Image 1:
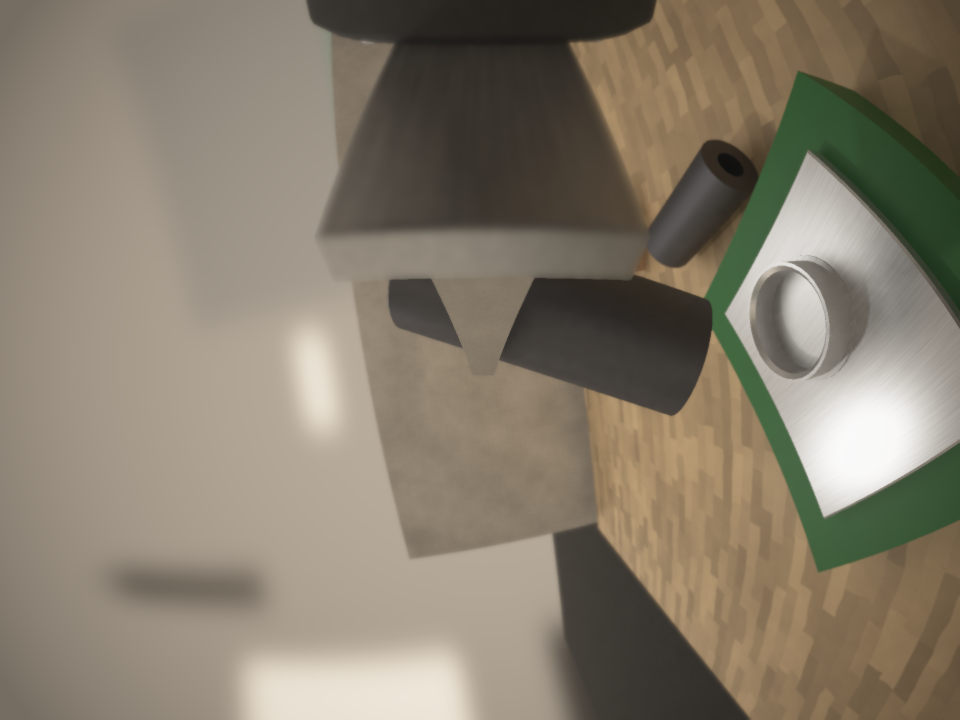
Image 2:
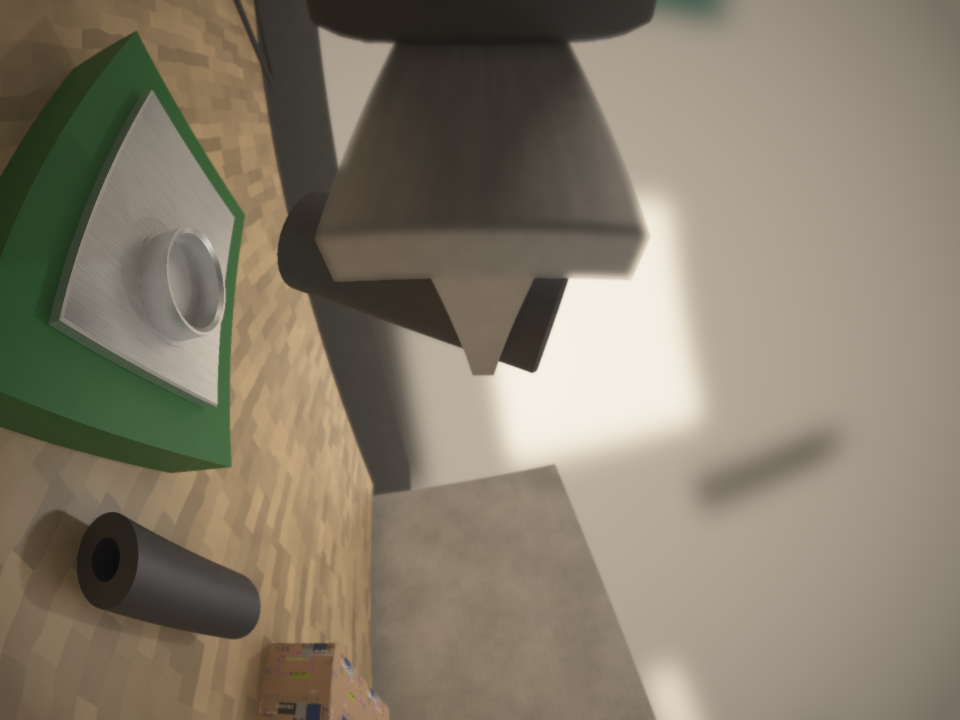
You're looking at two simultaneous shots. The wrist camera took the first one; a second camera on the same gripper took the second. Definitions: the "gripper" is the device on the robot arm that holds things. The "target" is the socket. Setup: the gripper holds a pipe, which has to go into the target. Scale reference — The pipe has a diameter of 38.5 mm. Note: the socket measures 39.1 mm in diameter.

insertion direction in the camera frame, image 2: [-0.98, 0.16, -0.09]
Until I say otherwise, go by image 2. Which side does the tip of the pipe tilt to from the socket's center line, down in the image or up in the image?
up
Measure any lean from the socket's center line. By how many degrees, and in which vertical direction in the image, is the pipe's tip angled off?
23° up
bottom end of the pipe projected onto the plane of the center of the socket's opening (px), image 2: (201, 268)
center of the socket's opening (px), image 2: (198, 279)
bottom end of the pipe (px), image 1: (687, 357)
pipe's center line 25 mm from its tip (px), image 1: (614, 332)
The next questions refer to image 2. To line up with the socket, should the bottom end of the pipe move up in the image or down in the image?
down
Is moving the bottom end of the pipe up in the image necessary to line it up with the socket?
no
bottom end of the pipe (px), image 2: (311, 240)
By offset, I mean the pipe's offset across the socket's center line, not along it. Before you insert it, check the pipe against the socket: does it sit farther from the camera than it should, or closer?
Farther
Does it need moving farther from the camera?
No.
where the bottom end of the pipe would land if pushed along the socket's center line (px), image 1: (791, 335)
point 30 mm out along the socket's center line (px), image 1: (727, 334)
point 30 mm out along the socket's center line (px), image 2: (263, 262)
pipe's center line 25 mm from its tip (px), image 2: (366, 256)
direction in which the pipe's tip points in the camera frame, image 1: [0.93, 0.30, -0.19]
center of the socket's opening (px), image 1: (784, 322)
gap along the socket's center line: 49.6 mm
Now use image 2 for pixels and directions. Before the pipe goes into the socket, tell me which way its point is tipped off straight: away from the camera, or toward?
Away
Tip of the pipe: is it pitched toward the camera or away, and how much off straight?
Away, 23°
